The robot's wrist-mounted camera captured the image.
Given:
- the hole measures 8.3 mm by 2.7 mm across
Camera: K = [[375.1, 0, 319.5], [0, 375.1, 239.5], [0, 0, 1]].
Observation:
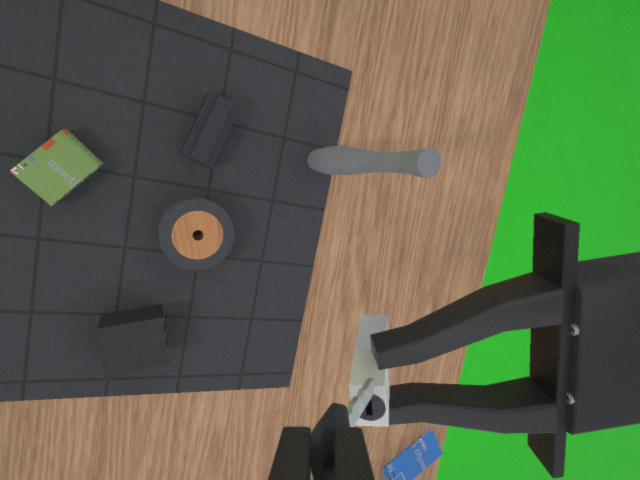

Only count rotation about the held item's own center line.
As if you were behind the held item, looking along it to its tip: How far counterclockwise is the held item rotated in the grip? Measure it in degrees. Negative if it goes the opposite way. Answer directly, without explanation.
9
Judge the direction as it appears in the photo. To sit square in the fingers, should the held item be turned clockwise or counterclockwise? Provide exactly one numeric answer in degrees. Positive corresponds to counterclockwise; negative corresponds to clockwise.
-9
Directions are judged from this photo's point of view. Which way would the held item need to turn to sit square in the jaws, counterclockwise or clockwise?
clockwise
